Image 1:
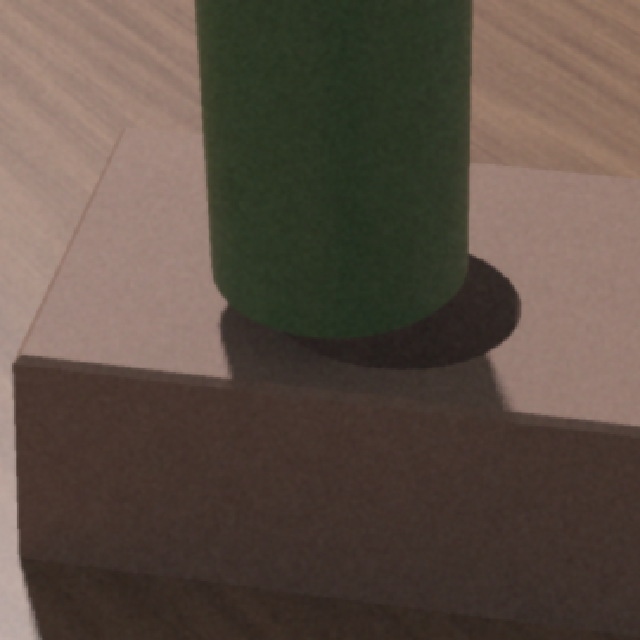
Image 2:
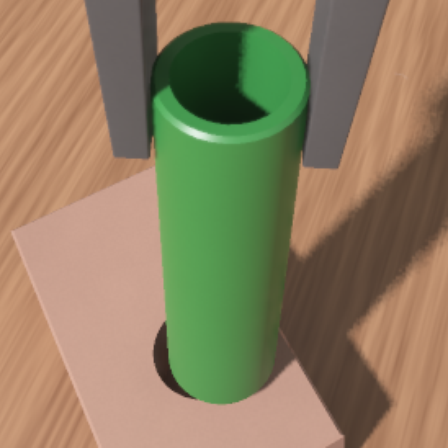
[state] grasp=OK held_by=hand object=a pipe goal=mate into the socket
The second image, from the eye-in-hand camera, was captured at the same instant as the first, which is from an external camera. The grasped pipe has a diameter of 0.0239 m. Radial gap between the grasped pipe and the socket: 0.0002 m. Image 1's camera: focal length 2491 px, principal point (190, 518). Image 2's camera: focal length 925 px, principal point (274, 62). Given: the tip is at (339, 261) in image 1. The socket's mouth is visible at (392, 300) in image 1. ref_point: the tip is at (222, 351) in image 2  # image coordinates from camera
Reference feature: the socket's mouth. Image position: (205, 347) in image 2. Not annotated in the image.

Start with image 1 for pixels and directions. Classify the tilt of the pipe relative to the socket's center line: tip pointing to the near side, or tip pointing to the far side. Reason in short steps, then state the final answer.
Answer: If it were straight, the pipe would be seen about 60° from end-on
It's seen about 55° from end-on
Its top leans 60 - 55 = 5° to the near side, so its tip points to the far side
Final answer: far side
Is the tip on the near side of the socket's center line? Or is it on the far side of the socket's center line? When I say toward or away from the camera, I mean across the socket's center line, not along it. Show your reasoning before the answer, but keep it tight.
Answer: Image 1: tip at (339, 261), socket at (392, 300)
Image 2: tip at (222, 351), socket at (205, 347)
Let g be the gap along the axis, d the offset away from image 1's camera, and s the offset to the right in image 1
s ≈ -5.2 mm
In image 1 it looks 3.3 mm out along the axis: 0.86 g + 0.51 d + 0.01 s = 3.3
In image 2 it looks 3.4 mm across the axis (right is positive): -0.95 d - 0.31 s = 3.4
Solving: g = 5.0 mm, d = -1.9 mm
Final answer: near side
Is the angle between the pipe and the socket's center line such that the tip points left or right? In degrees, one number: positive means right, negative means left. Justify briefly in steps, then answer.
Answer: Tip at (339, 261)
20 mm back along its center line: (335, 73)
If it were straight, that would be at (350, 64)
The difference has a component of 14.4 px left
At about 11.38 px/mm, that's 14.4 / 11.38 = 1.3 mm
Its top leans asin(1.3 / 20) = 4° that way, so its tip points right
Final answer: +4
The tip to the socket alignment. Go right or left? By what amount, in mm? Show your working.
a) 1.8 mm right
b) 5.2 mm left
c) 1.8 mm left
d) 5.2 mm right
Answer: Tip at (339, 261), socket at (392, 300)
Gap along the axis ≈ 5.0 mm
Pushed straight in, it lands at (336, 307)
Its miss has a component of 55.5 px left
Scale that way ≈ 10.62 px/mm
Offset = 55.5 / 10.62 = 5.2 mm
Final answer: d
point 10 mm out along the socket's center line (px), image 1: (399, 207)
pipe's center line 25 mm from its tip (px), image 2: (223, 298)
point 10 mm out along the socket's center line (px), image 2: (200, 328)
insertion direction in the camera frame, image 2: [0.05, 0.67, 0.74]
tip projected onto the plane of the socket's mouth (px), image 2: (224, 361)
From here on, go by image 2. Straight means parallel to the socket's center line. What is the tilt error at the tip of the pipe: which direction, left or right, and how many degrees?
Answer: Left, 6°
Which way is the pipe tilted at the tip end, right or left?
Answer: Left
